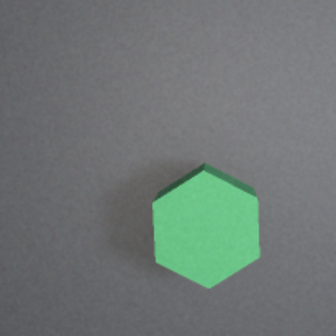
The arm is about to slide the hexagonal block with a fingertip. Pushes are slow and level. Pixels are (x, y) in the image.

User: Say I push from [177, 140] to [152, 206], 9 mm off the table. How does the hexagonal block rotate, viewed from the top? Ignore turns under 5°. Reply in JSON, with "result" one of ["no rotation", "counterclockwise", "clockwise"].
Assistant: {"result": "counterclockwise"}
